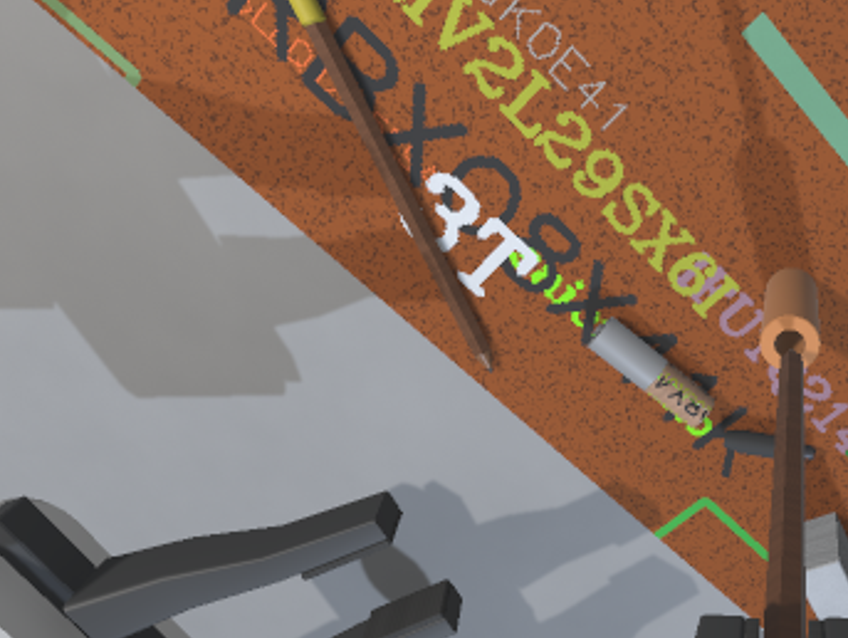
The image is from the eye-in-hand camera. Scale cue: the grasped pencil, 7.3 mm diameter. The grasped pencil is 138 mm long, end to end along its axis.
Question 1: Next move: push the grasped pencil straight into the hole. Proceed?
Yes. It's lined up and straight, so guide it straight in.
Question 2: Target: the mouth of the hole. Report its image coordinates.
(789, 344)
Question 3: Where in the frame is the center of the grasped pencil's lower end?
(792, 349)
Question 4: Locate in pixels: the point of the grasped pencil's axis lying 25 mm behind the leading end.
(791, 386)
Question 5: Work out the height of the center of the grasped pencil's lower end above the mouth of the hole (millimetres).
2.9
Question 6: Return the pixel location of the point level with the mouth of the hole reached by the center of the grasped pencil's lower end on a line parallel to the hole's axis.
(792, 345)
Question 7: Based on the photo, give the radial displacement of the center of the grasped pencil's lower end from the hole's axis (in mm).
0.8
